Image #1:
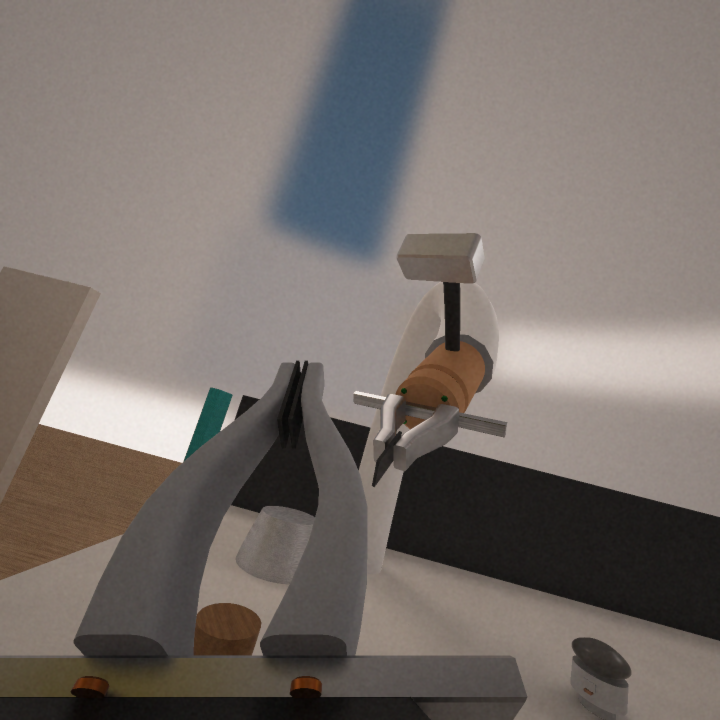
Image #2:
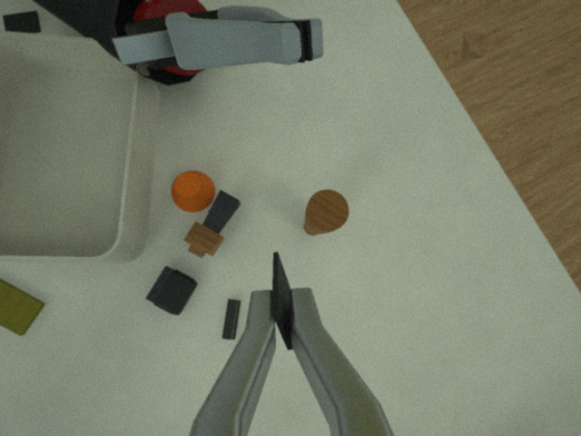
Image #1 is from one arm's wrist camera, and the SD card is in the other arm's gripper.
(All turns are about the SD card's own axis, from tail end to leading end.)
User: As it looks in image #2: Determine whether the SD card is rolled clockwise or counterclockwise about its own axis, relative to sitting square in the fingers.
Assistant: counterclockwise
